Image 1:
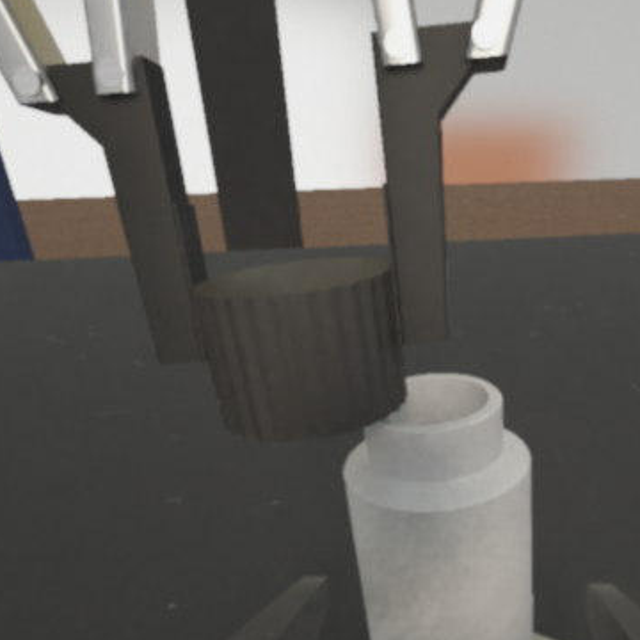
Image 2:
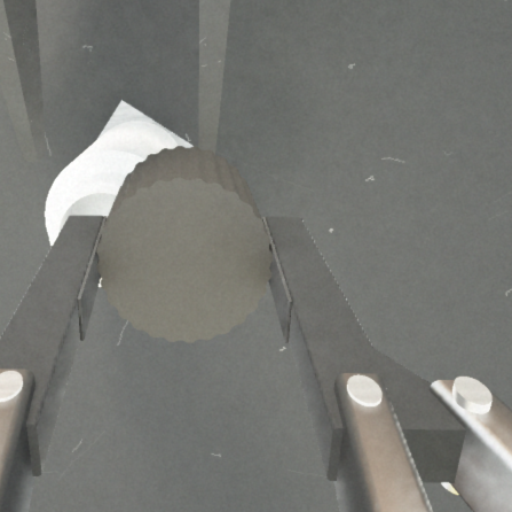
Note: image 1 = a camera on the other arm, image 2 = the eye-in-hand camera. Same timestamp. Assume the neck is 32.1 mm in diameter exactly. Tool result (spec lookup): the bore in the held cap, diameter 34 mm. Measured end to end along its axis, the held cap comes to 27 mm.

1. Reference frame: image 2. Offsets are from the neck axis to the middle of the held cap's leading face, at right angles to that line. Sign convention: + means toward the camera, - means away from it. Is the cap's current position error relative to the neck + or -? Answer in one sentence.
The error is +.

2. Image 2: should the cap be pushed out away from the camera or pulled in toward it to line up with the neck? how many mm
pushed out away from the camera, 15 mm

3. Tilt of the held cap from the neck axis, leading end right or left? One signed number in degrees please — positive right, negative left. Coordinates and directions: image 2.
-2

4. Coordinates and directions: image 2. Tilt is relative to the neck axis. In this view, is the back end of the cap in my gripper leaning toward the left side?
No

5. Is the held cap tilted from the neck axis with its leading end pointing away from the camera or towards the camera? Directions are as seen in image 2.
towards

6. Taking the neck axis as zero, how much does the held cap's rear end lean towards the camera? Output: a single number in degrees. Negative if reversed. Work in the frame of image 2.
-3
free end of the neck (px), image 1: [431, 399]
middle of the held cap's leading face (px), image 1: [316, 404]
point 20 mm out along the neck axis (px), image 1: [423, 313]
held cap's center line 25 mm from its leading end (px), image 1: [295, 287]
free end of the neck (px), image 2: [102, 236]
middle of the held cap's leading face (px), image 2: [184, 213]
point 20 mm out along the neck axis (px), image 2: [86, 267]
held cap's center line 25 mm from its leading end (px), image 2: [184, 257]
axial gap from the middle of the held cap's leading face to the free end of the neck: 4 mm
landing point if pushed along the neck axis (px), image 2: [184, 208]
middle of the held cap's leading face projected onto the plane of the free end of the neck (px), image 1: [320, 422]
